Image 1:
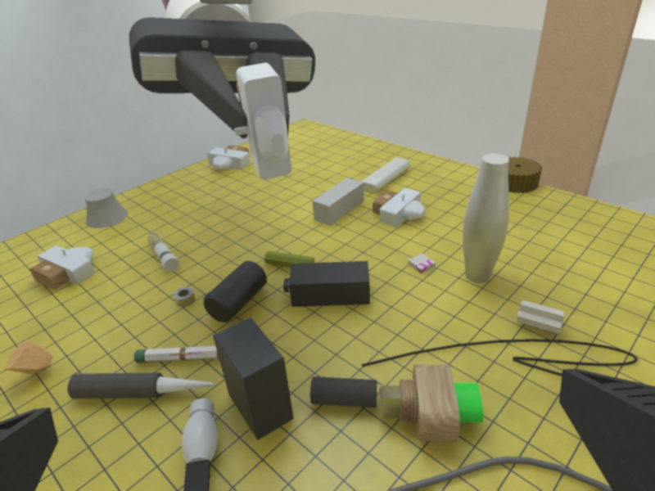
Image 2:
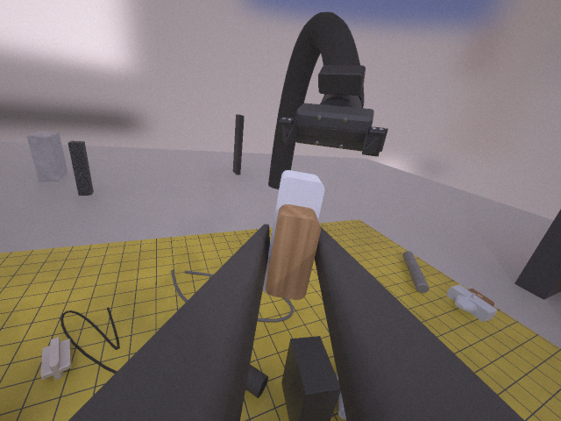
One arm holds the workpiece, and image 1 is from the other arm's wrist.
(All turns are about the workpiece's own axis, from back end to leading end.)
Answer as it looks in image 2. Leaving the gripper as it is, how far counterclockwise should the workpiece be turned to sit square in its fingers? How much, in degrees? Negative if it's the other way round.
11
